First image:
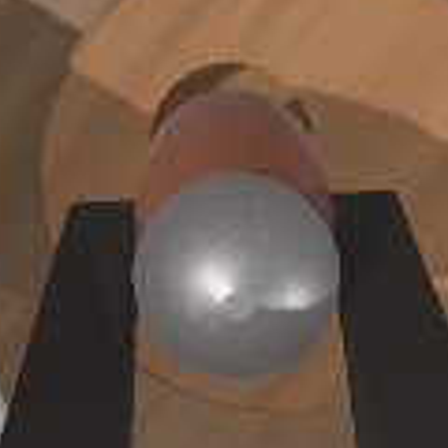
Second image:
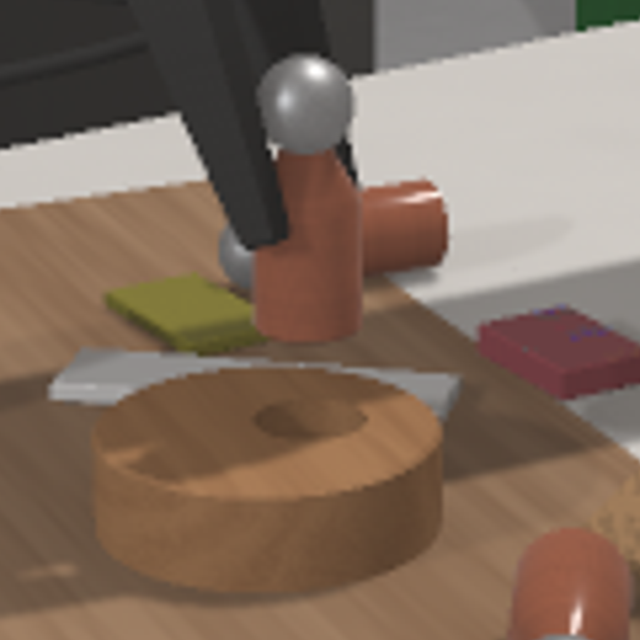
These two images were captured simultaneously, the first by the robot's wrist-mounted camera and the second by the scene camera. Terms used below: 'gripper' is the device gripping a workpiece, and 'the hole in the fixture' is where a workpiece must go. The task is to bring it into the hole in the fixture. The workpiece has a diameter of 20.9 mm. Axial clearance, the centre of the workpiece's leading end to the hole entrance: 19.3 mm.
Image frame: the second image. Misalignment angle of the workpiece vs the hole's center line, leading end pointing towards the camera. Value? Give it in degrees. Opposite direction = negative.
0

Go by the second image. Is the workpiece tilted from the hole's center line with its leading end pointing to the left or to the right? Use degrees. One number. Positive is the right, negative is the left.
0

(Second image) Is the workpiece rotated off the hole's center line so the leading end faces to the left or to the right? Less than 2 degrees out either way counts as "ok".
ok

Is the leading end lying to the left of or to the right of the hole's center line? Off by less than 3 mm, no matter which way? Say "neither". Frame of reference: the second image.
neither
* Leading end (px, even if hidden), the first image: [232, 173]
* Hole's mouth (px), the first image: [230, 143]
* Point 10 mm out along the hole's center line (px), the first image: [231, 157]
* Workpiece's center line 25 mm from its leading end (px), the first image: [234, 223]
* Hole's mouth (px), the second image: [310, 419]
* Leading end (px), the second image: [308, 326]
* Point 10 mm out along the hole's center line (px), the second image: [309, 371]
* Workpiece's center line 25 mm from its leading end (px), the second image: [306, 202]
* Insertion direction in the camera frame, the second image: [0.03, 0.94, 0.33]
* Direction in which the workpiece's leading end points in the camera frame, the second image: [0.03, 0.94, 0.33]
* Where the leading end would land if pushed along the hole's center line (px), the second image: [310, 419]
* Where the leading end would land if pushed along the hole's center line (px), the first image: [230, 143]

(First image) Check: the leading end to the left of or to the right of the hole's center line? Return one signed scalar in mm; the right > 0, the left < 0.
0
